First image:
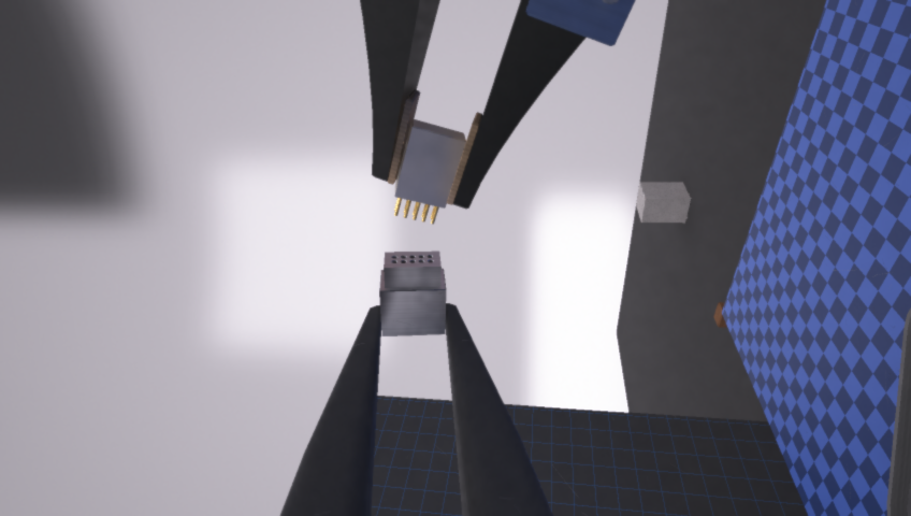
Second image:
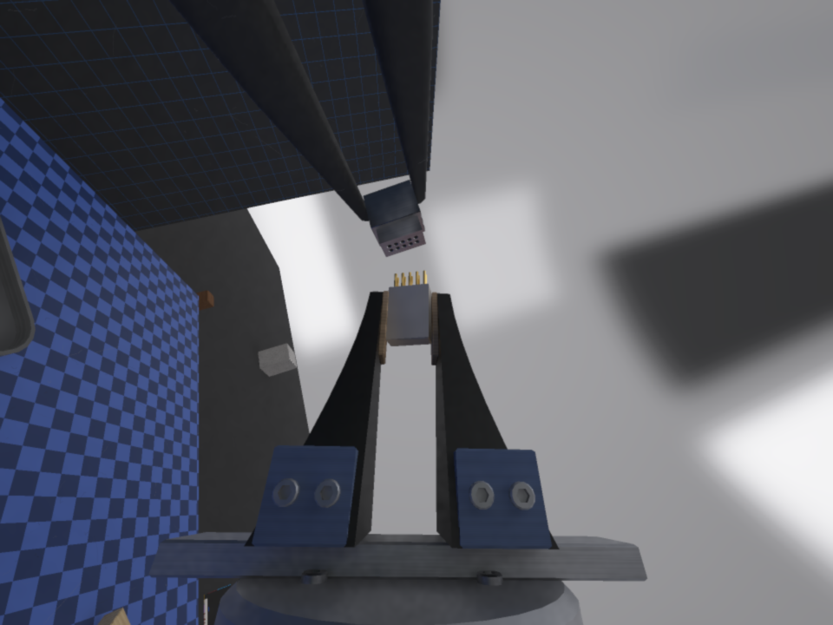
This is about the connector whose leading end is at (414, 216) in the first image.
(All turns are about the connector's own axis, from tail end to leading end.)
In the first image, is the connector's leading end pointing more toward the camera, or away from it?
away
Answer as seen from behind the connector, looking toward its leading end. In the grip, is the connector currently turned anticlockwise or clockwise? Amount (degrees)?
14 degrees anticlockwise
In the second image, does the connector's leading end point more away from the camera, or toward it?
away
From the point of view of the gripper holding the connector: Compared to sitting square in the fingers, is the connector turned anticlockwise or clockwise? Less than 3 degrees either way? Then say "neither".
anticlockwise
